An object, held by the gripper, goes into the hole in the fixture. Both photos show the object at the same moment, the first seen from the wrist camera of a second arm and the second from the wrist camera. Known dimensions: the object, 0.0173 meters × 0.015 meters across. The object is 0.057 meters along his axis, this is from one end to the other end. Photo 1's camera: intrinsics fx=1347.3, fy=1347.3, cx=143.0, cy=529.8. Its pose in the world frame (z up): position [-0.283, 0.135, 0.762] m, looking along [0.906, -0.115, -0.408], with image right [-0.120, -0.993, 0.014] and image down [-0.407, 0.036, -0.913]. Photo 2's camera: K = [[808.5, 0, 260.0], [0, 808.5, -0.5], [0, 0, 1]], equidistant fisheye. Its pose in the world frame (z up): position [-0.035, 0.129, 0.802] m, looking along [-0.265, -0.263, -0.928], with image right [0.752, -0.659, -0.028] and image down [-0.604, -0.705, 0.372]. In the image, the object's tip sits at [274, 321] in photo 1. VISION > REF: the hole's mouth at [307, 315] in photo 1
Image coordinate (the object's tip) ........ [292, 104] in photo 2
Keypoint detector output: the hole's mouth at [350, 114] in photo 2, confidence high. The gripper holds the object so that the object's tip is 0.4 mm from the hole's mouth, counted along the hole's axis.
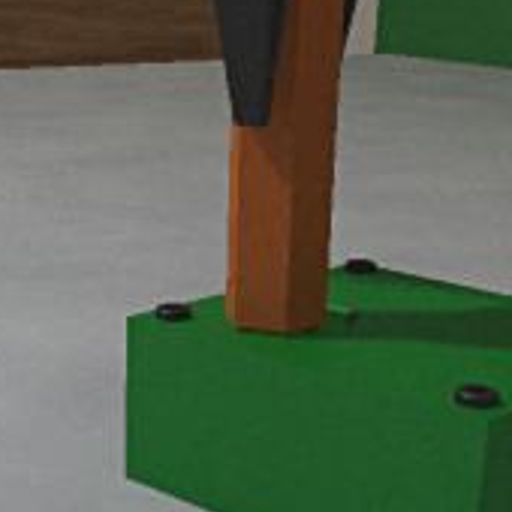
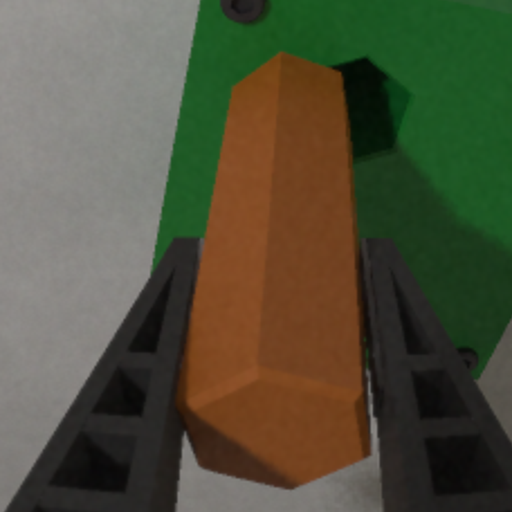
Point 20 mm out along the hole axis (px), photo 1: [315, 195]
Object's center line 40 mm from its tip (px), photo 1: [285, 66]
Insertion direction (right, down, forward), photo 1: [-0.01, 0.91, 0.41]
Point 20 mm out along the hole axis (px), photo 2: [361, 197]
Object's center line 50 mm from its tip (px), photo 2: [278, 378]
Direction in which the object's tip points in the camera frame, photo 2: [0.06, -0.37, 0.93]
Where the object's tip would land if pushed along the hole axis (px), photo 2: [291, 103]
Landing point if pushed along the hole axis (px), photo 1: [274, 324]

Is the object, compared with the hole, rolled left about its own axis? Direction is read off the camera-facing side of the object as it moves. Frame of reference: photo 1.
No

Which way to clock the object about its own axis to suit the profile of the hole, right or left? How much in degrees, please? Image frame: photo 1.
Left, 22 deg

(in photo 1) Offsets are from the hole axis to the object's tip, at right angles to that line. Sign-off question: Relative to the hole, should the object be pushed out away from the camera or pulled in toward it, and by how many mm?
Out away from the camera, 6.5 mm

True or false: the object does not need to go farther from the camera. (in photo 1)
False

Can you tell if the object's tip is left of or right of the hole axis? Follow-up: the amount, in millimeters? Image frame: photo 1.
Left, 5.4 mm

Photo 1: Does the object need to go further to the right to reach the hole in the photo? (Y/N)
Y

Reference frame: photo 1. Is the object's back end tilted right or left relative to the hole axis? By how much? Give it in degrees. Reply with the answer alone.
Left, 1 deg

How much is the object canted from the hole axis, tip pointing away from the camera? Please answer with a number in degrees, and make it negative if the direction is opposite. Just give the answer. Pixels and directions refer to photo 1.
+1

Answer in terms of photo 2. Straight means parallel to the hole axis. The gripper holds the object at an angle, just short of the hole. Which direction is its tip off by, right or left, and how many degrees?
Right, 2 degrees

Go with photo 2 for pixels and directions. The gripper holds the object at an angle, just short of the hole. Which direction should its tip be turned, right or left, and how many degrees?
Left, 2 degrees
